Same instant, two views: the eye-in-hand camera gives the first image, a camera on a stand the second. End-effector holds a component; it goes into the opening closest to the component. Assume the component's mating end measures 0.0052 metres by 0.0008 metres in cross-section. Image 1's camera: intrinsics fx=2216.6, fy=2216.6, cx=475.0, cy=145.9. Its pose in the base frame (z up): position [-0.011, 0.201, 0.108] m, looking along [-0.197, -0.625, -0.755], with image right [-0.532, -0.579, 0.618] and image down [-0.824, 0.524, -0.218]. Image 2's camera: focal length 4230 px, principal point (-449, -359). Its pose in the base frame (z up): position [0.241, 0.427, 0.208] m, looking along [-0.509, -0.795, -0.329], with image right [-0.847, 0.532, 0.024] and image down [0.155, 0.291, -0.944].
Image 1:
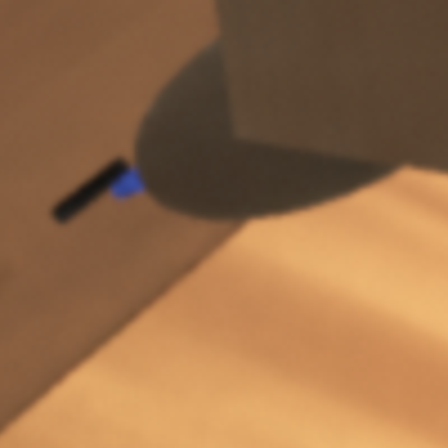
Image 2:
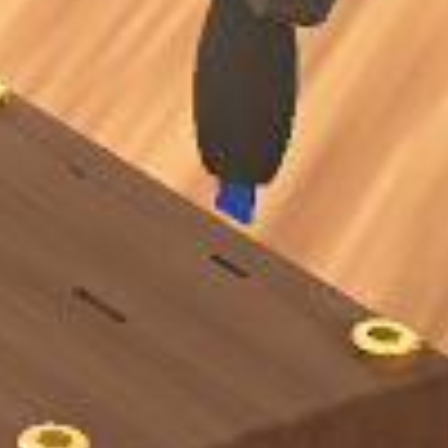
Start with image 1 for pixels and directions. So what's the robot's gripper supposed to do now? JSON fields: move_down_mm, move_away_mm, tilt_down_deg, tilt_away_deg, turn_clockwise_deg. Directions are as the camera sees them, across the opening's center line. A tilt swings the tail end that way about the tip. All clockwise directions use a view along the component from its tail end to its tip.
{"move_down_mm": 0.0, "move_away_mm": 0.0, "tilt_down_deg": 0, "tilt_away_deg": 0, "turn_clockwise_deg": 0}
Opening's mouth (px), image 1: (91, 190)
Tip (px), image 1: (147, 167)
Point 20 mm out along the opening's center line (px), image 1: (310, 99)
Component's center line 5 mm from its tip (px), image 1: (200, 145)
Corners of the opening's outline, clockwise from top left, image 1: (48, 210), (121, 154), (132, 171), (61, 227)
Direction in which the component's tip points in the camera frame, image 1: [-0.62, 0.22, 0.76]
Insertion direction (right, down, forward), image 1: [-0.62, 0.22, 0.76]
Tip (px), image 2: (233, 216)
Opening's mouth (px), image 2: (229, 266)
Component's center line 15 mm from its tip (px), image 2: (245, 80)
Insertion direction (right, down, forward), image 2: [-0.02, 0.94, 0.33]
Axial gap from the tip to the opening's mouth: 5.6 mm
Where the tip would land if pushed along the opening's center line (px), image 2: (229, 266)
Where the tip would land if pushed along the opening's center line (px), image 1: (92, 190)
